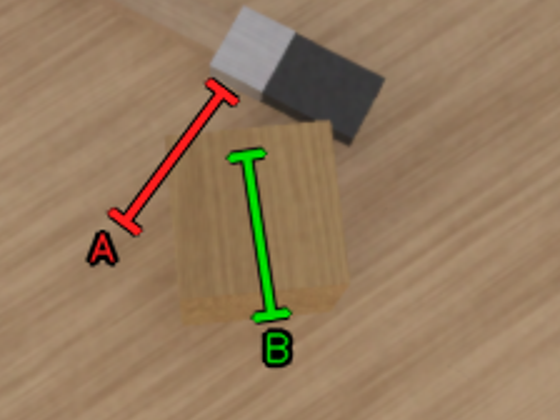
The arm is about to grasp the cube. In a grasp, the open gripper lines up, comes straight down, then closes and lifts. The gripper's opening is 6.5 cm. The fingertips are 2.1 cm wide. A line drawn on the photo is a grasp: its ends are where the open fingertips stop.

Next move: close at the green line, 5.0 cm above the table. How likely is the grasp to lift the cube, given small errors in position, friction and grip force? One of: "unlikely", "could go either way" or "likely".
unlikely
